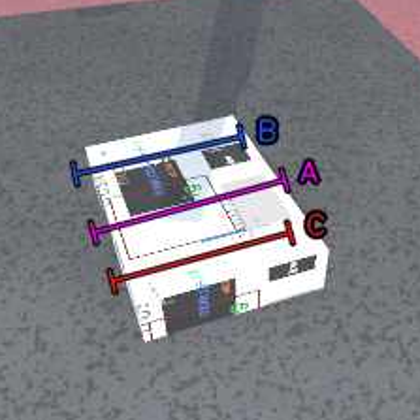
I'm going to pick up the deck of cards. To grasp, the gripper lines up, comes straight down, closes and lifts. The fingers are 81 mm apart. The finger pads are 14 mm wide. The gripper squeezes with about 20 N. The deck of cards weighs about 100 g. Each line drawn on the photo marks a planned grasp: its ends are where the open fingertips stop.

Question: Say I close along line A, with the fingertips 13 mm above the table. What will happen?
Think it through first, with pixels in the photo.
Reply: Open fingertips: [93, 232] and [284, 180]
Way in: clear.
The fingers overlap it by 6 mm from their tips.
Width at the pads: 68 mm
Once gripped, the pads press on it head-on.
Weight: about 100 g
Center of mass: [195, 211], 1 mm horizontally from the middle of where it's gripped
The pads can hold that.
Answer: It's held firmly, and lifts cleanly.
